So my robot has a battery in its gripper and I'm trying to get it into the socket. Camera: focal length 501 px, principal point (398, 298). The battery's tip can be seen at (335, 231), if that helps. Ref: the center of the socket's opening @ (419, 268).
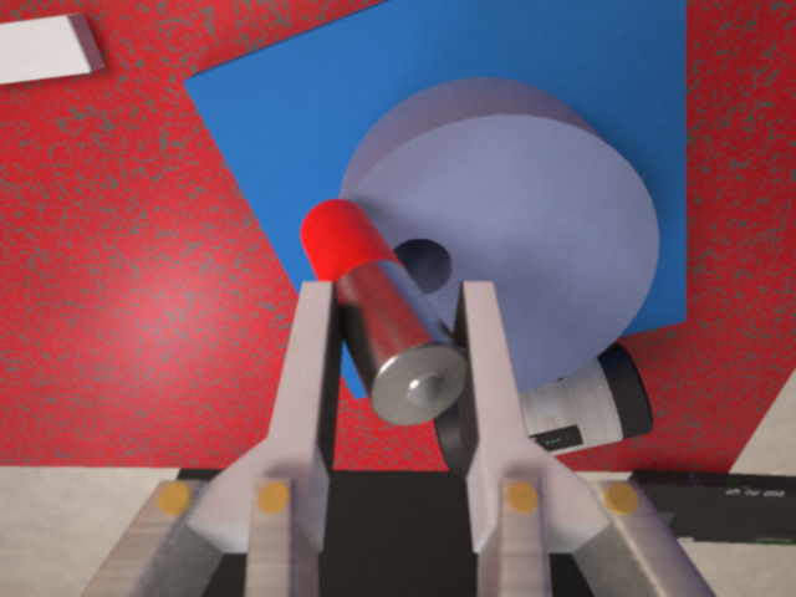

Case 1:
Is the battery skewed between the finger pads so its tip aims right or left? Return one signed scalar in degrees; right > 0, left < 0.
-20
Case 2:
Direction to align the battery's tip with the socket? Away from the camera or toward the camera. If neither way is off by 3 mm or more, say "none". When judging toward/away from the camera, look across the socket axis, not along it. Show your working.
Tip at (335, 231), socket at (419, 268)
Gap along the axis ≈ 10.2 mm
Pushed straight in, it lands at (338, 216)
Its miss has a component of 46.5 px toward the camera
Scale that way ≈ 2.69 px/mm
Offset = 46.5 / 2.69 = 17.3 mm
=> Away
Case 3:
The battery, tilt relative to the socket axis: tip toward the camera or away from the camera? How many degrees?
Away, 2°
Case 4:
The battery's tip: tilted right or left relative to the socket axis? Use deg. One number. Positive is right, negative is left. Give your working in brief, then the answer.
Tip at (335, 231)
50 mm back along its center line: (389, 326)
If it were straight, that would be at (311, 338)
The difference has a component of 76.5 px right
At about 4.56 px/mm, that's 76.5 / 4.56 = 16.8 mm
Its back end leans asin(16.8 / 50) = 20° that way, so its tip points left
=> -20
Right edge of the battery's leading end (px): (368, 228)
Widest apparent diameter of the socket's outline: 67 px
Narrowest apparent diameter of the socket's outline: 57 px
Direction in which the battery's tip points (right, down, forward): [-0.34, -0.53, 0.78]
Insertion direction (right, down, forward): [0.00, -0.58, 0.82]
